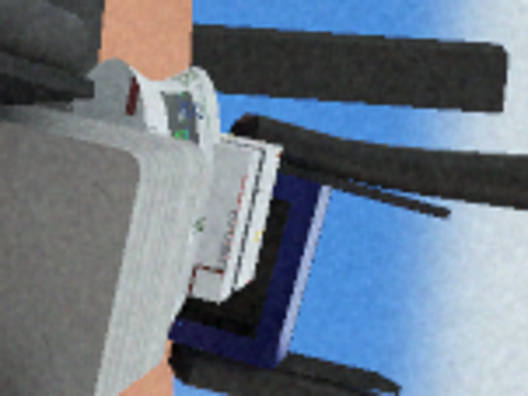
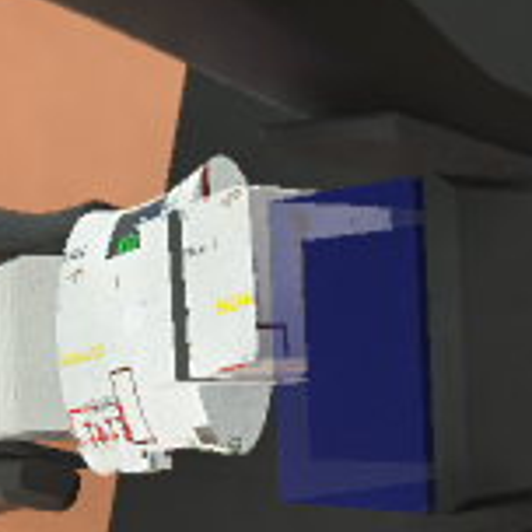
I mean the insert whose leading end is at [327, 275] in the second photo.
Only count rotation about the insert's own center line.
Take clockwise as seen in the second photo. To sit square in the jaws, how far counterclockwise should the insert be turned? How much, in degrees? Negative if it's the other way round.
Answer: -17
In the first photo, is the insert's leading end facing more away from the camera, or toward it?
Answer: away
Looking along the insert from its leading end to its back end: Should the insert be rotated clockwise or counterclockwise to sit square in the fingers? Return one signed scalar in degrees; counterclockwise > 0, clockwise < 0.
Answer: -17
